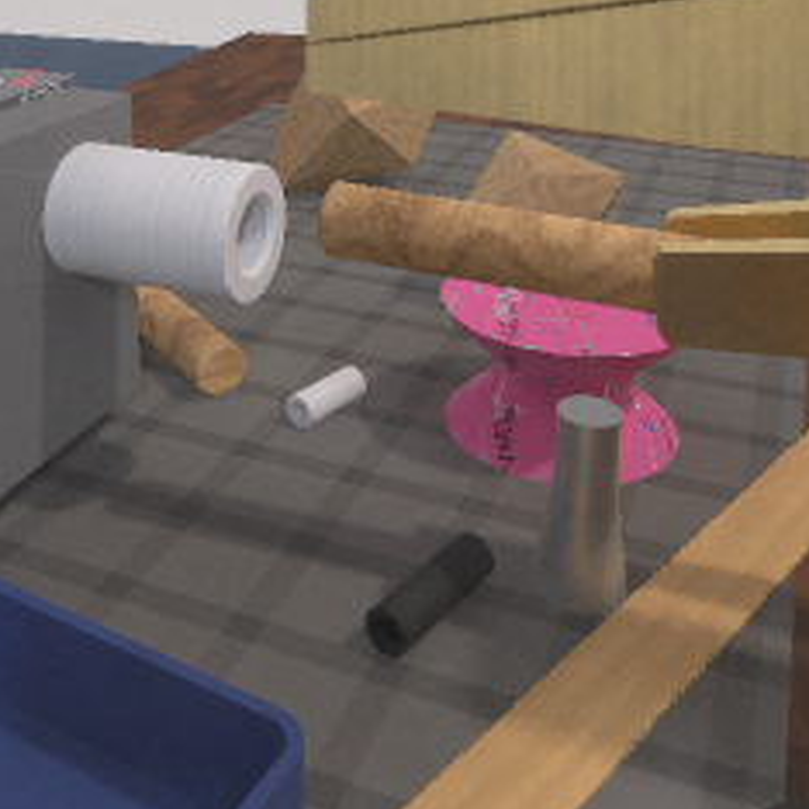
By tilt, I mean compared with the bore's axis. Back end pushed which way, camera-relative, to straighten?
Toward the camera.

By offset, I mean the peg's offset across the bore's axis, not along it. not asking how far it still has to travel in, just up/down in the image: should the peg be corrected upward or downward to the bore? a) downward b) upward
a

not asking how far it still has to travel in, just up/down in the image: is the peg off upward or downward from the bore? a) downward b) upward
b

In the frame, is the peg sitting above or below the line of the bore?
Above

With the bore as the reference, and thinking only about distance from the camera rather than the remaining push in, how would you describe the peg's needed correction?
Further from the camera
